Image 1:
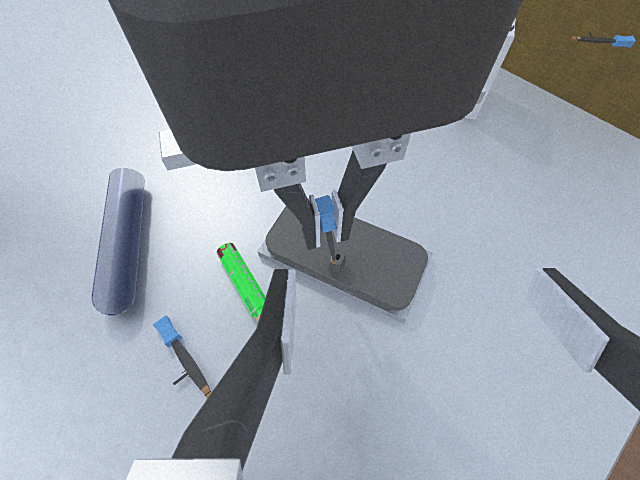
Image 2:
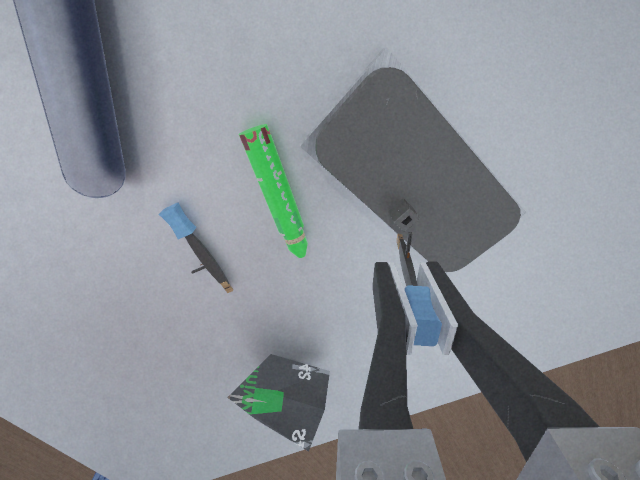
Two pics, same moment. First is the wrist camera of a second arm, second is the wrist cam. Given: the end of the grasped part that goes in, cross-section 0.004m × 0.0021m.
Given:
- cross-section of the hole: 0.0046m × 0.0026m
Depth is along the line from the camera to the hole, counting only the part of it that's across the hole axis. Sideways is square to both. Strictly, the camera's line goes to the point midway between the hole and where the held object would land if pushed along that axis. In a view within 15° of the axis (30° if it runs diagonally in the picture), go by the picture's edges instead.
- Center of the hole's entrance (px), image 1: [337, 257]
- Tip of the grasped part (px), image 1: [333, 261]
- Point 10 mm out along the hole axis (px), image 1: [338, 249]
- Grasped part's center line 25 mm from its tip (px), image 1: [330, 241]
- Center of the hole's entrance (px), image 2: [407, 220]
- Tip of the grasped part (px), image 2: [399, 237]
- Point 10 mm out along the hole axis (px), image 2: [413, 231]
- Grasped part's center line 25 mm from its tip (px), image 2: [407, 267]
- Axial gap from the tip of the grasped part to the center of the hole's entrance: 6 mm
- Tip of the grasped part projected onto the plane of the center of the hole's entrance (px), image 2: [396, 230]
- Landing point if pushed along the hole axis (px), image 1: [333, 265]

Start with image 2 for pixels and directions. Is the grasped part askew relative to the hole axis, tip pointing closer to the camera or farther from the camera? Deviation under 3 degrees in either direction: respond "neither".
Farther

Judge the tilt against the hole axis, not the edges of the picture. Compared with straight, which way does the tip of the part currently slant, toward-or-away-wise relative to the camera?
Away from the camera

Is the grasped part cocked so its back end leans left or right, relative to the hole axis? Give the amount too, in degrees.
5 degrees left

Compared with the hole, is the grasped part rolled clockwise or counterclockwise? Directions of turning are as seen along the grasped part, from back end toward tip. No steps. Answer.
Counterclockwise

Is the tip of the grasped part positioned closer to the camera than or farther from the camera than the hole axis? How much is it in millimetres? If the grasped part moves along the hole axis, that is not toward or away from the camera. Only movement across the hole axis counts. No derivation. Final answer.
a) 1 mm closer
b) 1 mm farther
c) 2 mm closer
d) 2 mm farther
d

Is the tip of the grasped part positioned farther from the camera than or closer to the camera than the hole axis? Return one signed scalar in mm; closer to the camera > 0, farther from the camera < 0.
-2

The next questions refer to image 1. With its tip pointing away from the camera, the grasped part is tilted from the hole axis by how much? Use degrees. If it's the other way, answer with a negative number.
1

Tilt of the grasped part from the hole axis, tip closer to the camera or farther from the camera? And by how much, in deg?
1 degree farther
